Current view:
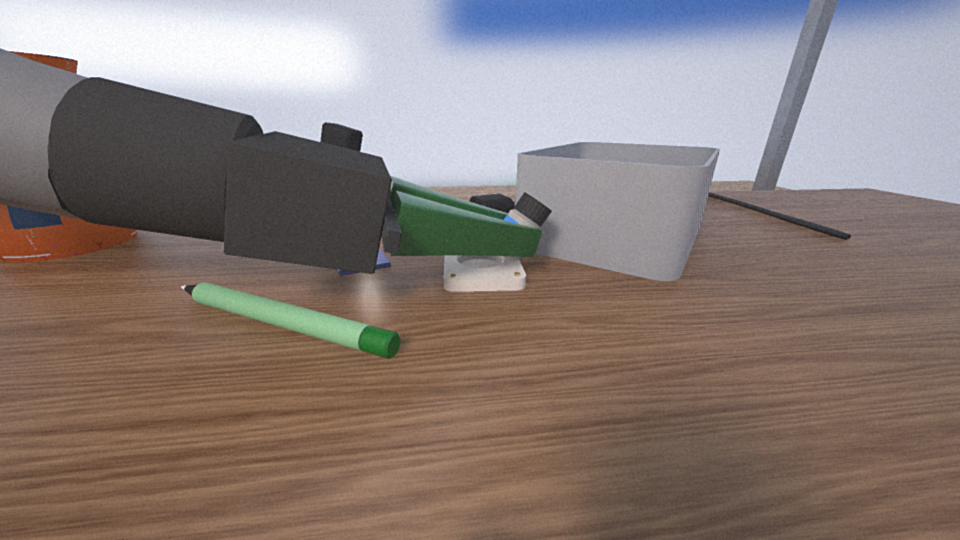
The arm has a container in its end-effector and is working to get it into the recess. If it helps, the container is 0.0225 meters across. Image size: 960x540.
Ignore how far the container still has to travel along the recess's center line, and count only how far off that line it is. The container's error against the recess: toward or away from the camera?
Toward
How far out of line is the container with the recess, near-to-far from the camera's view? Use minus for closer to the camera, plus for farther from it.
-6.1 mm
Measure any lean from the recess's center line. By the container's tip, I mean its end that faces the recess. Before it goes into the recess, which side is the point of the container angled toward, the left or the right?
It's angled toward the left.
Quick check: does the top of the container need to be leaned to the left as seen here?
Yes.
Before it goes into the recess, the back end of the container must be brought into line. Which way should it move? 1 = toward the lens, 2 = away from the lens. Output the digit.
1
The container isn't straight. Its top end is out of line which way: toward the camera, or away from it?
away
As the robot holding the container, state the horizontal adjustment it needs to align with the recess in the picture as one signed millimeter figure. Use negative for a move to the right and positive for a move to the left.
+14.3 mm
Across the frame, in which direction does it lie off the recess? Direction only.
right
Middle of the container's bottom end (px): (502, 252)
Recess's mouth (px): (480, 258)
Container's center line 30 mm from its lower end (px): (529, 214)
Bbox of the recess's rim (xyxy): [458, 250, 502, 267]
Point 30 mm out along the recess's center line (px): (481, 215)
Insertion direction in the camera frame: [0.00, 0.92, 0.40]
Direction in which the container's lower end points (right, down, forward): [-0.56, 0.80, 0.21]
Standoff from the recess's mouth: 6.9 mm
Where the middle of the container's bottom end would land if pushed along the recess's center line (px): (501, 262)
